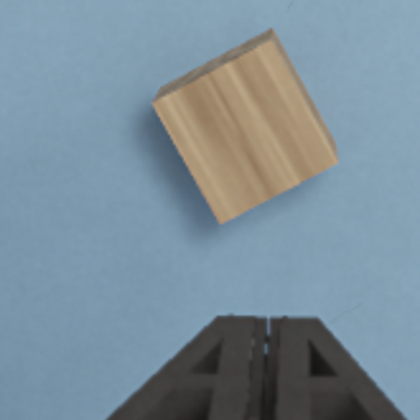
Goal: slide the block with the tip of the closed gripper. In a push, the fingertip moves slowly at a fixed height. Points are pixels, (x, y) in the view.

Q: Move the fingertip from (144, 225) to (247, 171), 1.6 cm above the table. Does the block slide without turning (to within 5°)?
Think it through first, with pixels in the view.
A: In the view, it goes mostly right.
The center of mass is at (247, 123). Projected to the push's height, it's at (246, 129).
The push's line passes below the center of mass.
Pushing right, below the center of mass, turns it counterclockwise.
Answer: No
